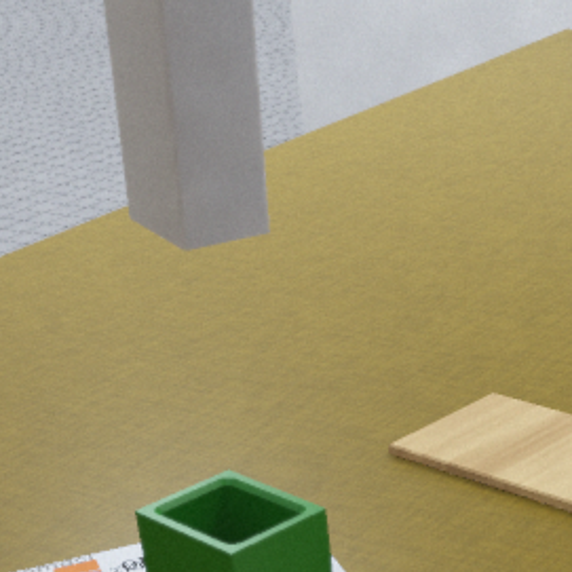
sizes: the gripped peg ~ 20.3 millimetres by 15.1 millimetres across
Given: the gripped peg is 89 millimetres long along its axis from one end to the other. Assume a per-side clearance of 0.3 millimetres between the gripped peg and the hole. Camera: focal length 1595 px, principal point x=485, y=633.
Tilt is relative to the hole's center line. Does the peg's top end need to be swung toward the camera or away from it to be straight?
The top end needs to be swung away from the camera.

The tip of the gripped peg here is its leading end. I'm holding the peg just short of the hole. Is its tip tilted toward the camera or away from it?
Away from the camera.

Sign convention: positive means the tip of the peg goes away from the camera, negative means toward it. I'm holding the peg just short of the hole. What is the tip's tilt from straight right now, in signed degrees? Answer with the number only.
2

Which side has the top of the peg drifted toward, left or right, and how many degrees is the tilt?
Right, 2°

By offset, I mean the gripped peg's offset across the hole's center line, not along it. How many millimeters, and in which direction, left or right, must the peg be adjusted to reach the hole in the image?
1.6 mm, left

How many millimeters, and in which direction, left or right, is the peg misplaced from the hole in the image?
1.6 mm, right
